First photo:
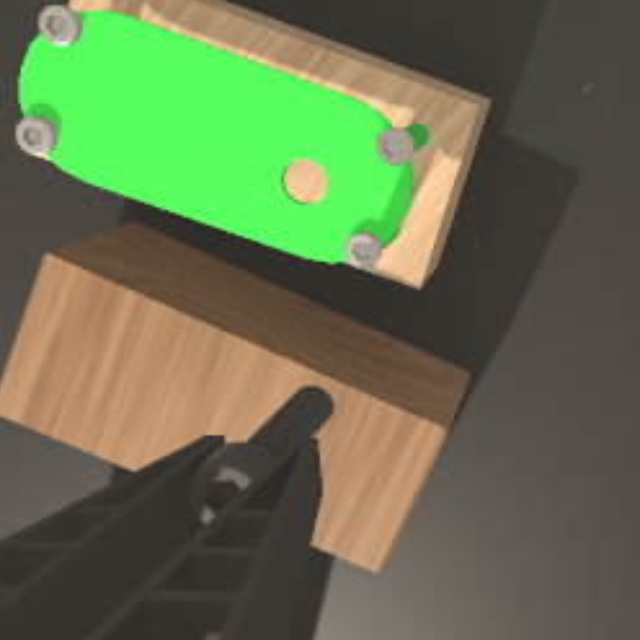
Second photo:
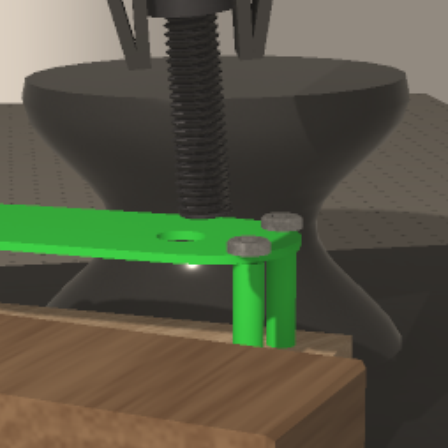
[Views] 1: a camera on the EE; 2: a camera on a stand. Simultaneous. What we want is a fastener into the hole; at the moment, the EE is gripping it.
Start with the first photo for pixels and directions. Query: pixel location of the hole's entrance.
(304, 181)

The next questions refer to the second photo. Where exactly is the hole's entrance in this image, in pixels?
(181, 236)

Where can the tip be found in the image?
(205, 213)

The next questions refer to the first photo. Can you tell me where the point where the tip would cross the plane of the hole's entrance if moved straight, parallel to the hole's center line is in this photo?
(330, 383)

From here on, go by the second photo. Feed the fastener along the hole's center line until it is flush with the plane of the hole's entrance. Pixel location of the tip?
(205, 291)

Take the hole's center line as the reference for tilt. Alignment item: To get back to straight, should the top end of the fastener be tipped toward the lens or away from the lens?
The top end should be tipped 2° away from the lens.

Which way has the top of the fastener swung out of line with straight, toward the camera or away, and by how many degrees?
Toward the camera, 2°

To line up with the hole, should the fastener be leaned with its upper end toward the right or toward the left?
Its upper end should be leaned toward the right.

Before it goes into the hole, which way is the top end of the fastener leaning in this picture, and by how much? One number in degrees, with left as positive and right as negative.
4°

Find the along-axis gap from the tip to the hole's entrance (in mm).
12 mm

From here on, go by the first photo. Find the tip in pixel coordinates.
(313, 404)

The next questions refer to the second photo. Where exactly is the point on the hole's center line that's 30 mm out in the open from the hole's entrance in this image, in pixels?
(180, 60)

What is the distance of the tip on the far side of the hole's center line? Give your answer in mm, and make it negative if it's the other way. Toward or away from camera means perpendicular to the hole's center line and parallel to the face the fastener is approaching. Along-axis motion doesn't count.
-39

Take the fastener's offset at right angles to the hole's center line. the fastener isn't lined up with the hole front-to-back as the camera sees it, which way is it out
forward, toward the camera

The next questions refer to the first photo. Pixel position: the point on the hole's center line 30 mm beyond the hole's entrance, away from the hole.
(248, 207)

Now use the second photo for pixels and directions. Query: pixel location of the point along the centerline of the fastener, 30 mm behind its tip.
(189, 8)
